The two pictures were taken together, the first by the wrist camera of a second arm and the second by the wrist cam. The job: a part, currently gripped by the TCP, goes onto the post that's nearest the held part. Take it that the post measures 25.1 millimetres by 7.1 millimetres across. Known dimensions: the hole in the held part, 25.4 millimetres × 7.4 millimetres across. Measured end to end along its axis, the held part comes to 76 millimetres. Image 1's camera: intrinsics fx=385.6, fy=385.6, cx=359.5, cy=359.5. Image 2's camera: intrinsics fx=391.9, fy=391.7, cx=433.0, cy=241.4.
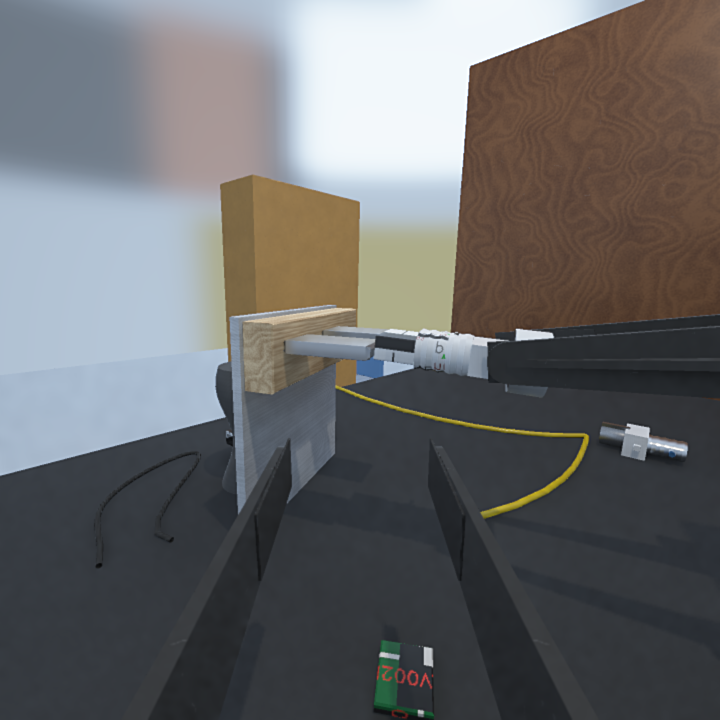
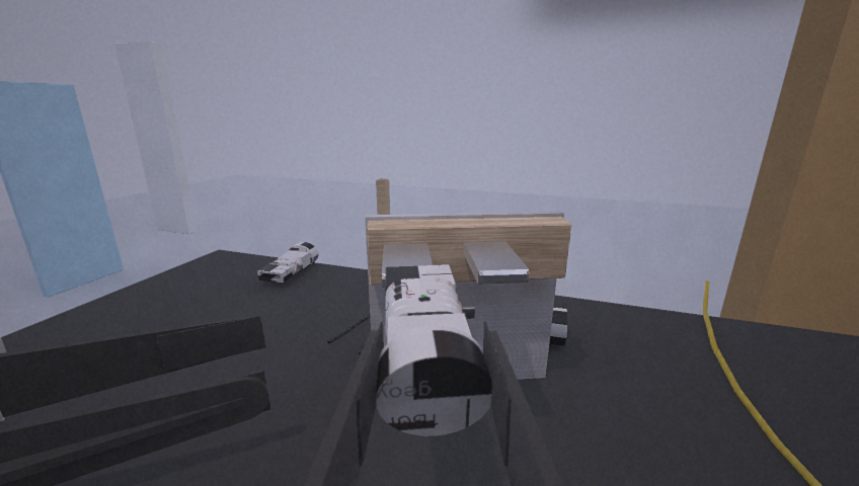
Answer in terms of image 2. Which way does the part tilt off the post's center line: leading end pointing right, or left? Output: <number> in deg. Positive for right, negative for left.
0
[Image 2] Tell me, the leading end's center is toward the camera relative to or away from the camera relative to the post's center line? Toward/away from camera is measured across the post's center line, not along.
Toward
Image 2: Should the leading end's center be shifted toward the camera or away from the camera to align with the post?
Away
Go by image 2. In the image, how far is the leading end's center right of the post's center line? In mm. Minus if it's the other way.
5
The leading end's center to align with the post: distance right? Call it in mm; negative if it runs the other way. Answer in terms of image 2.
-5
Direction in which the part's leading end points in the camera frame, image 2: [-0.11, -0.38, 0.92]
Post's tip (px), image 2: [408, 281]
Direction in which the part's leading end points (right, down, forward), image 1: [-0.95, -0.14, 0.29]
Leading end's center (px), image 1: [382, 343]
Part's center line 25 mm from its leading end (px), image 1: [431, 349]
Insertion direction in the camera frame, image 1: [-0.95, -0.09, 0.31]
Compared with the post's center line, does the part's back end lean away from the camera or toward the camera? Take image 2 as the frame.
Away
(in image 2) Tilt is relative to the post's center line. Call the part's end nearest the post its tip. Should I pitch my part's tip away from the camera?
Yes.
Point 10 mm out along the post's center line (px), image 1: [396, 351]
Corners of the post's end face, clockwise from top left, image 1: [369, 347], [383, 340], [382, 352], [369, 360]
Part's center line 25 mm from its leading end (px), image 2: [422, 304]
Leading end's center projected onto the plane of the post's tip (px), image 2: [417, 275]
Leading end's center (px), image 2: [417, 276]
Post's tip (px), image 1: [376, 349]
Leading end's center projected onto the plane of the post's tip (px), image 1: [379, 342]
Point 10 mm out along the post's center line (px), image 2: [409, 290]
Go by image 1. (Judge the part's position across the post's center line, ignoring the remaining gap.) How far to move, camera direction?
4 mm toward the camera.
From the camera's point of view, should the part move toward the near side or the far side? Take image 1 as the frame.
Toward the near side.
